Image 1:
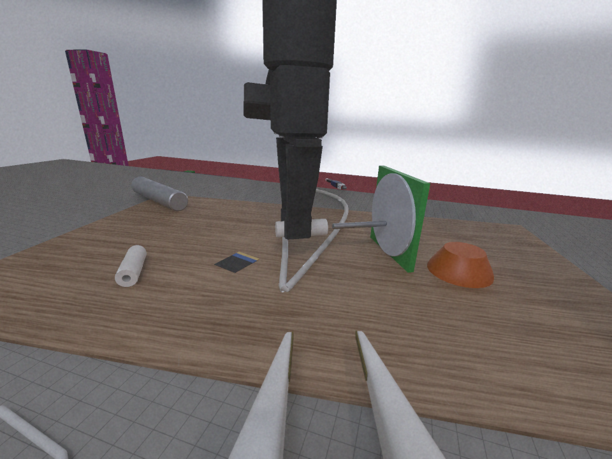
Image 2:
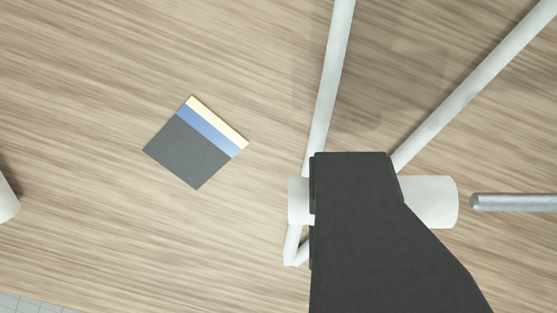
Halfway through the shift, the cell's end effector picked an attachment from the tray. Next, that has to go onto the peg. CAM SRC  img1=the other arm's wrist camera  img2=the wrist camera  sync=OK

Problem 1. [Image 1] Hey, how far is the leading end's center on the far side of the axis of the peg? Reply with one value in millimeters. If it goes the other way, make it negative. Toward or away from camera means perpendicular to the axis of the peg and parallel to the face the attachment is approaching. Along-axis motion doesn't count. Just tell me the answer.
0.0
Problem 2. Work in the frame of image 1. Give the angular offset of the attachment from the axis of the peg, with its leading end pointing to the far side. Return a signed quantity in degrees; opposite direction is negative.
0
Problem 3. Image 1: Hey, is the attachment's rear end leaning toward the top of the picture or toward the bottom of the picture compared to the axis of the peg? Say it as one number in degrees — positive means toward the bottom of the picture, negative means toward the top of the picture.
0
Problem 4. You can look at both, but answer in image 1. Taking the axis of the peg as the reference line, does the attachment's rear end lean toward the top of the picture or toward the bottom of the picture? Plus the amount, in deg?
0°
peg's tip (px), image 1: (332, 226)
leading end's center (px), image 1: (325, 226)
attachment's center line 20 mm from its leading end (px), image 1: (306, 227)
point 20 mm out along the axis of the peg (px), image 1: (312, 227)
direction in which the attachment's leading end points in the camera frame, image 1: [0.97, -0.06, 0.24]
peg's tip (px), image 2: (471, 201)
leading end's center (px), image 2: (449, 201)
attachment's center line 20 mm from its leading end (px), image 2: (382, 201)
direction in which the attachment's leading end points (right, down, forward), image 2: [1.00, 0.00, -0.07]
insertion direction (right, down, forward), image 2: [1.00, 0.00, -0.07]
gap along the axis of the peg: 6.7 mm
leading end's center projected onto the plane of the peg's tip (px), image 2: (471, 201)
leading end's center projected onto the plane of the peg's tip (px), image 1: (332, 226)
